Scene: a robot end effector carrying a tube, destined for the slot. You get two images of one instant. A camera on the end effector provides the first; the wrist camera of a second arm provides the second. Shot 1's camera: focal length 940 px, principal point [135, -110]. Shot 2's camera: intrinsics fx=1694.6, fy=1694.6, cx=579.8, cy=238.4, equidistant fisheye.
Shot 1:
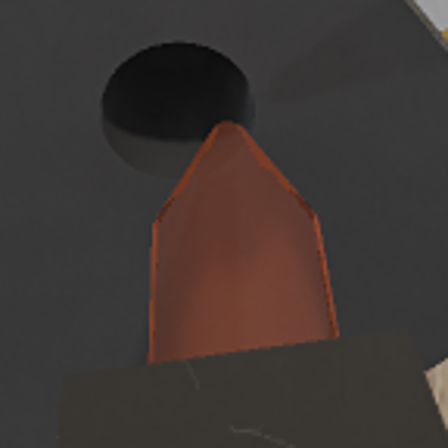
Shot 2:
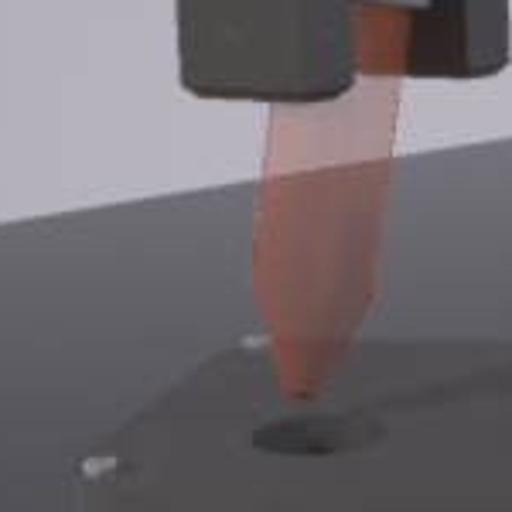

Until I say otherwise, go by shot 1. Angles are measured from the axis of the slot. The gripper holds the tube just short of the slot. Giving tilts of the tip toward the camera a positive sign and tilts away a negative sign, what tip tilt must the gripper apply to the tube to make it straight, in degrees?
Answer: -10°

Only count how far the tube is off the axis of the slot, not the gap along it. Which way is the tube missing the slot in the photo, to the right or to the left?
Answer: It's missing it to the right.

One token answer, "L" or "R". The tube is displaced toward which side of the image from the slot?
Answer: R

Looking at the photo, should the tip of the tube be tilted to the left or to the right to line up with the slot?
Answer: To the left.

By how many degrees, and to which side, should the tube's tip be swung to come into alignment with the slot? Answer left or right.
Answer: 4 degrees, left

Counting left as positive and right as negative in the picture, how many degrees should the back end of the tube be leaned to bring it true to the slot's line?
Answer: -4°

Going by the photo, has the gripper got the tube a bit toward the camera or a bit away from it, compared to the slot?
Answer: A bit away from the camera, 2 mm.

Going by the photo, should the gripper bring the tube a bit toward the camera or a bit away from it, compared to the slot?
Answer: A bit toward the camera, 2 mm.
